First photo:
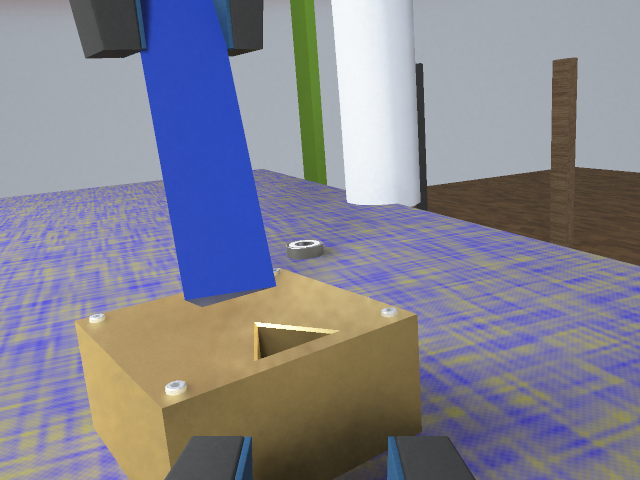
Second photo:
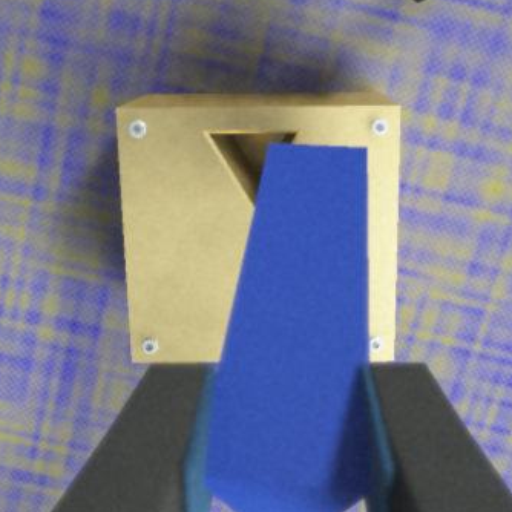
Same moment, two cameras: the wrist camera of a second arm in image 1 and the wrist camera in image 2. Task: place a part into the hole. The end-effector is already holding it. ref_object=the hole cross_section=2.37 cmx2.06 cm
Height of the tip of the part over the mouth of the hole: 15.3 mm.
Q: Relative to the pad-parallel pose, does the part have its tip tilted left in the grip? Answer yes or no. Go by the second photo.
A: No

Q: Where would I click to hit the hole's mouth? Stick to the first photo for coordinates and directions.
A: (283, 336)

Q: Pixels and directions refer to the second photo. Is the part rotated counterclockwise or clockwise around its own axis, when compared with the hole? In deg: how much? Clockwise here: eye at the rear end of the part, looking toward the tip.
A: Clockwise, 0.5°

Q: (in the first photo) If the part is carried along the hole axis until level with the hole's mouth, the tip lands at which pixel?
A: (228, 356)

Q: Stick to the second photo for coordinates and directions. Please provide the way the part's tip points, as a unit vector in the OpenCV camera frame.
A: [0.10, -0.57, 0.82]

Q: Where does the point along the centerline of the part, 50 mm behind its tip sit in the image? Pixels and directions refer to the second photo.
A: (300, 335)

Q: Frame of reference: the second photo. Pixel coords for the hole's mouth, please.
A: (253, 159)

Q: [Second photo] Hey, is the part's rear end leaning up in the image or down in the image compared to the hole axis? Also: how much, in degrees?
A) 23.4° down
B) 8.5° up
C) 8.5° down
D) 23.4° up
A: A

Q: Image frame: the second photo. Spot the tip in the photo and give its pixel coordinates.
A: (318, 167)

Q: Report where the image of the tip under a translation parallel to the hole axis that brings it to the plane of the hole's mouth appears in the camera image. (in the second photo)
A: (315, 155)

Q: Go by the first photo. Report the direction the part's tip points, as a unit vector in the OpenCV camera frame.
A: [0.22, 0.96, -0.17]

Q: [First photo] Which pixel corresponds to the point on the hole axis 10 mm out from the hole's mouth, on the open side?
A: (279, 301)

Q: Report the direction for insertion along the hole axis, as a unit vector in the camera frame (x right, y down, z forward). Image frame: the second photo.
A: [0.00, -0.19, 0.98]

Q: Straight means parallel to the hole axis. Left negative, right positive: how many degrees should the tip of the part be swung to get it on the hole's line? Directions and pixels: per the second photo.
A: -5.8°

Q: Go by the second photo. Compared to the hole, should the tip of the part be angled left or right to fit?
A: Left.

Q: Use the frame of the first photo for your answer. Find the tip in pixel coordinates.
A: (221, 298)

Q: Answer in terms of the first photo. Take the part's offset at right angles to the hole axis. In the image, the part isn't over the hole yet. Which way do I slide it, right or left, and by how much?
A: Right, 14.3 mm

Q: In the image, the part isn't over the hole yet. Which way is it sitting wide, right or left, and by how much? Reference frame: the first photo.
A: Left, 14.3 mm
